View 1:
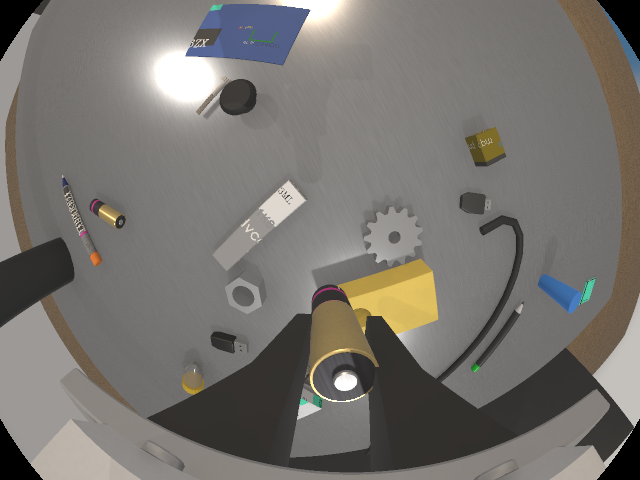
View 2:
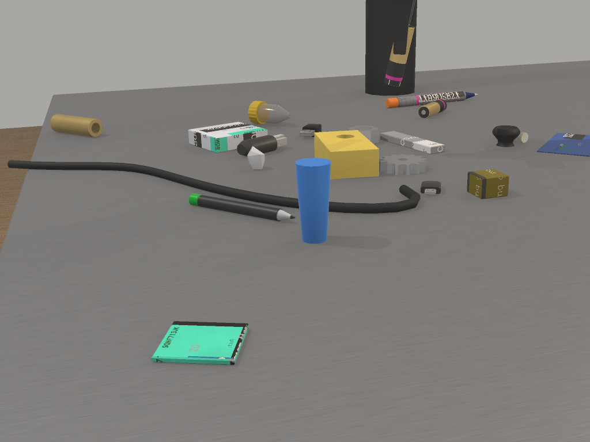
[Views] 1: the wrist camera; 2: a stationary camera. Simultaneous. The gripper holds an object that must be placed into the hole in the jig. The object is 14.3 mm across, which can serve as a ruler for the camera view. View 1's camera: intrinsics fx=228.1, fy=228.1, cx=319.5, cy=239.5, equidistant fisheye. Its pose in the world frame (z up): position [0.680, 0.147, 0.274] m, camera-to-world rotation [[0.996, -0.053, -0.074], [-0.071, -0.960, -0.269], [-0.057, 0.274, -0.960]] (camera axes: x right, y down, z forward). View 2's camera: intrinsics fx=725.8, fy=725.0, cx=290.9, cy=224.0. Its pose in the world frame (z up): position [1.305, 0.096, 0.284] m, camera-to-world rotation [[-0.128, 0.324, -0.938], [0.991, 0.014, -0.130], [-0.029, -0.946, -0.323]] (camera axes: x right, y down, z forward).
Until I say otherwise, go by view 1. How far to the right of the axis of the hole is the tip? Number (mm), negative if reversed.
-14
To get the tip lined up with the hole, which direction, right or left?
Right
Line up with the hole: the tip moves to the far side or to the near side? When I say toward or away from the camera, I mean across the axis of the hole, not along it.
Far side
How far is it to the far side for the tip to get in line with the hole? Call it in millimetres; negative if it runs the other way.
+40
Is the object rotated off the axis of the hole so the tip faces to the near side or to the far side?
Far side
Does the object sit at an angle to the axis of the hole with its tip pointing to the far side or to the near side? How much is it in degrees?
12.0° to the far side
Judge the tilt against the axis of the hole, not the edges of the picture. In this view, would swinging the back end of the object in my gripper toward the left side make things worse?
No
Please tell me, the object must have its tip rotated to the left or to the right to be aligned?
To the right.
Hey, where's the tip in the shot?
[329, 301]
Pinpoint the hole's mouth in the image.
[359, 318]
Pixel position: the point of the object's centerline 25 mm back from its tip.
[334, 327]
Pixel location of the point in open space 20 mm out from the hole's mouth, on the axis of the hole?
[362, 338]
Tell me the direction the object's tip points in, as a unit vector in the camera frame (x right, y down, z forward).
[-0.02, -0.06, 1.00]
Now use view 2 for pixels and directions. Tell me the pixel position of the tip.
[392, 84]
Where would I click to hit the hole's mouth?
[345, 136]
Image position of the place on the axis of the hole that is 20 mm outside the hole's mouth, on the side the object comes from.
[345, 113]
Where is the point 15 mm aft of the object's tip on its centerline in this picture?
[396, 66]
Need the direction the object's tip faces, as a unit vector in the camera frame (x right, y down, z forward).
[-0.17, 0.89, 0.43]
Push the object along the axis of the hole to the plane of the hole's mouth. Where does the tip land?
[391, 132]
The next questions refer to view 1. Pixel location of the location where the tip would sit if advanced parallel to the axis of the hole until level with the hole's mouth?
[330, 263]
